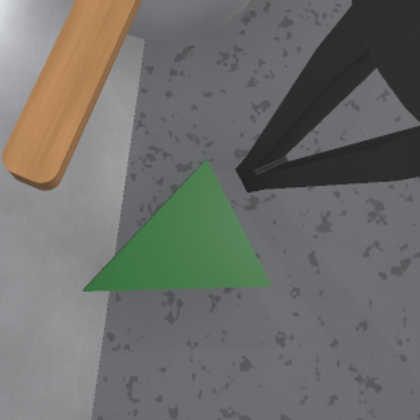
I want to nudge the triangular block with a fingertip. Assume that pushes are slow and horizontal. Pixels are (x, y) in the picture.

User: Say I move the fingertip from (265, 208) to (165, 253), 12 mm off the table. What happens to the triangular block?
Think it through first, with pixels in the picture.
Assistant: In the picture, it goes mostly left.
The center of mass is at (180, 245).
The push's line passes through the center of mass.
Pushing left, through the center of mass, slides it with almost no turn.
Answer: It slides along with almost no turn.
